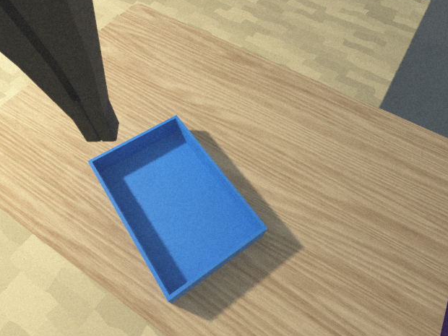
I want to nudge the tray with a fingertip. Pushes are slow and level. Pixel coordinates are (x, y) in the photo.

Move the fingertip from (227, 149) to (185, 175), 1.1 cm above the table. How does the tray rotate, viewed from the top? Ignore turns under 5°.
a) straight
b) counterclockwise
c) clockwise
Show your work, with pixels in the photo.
In the photo, it goes mostly left.
The center of mass is at (174, 200).
The push's line passes above the center of mass.
Pushing left, above the center of mass, turns it counterclockwise.
Answer: b
